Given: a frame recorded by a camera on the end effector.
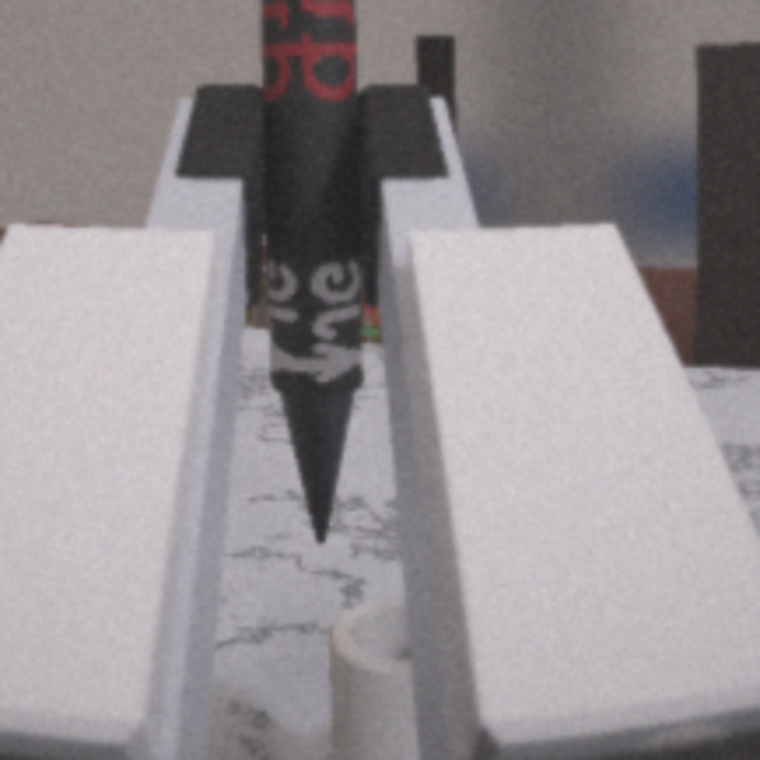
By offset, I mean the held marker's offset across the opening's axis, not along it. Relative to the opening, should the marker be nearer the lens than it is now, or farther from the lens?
Nearer

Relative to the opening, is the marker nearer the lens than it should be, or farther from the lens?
Farther

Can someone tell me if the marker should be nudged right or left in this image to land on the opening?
It should be nudged right.
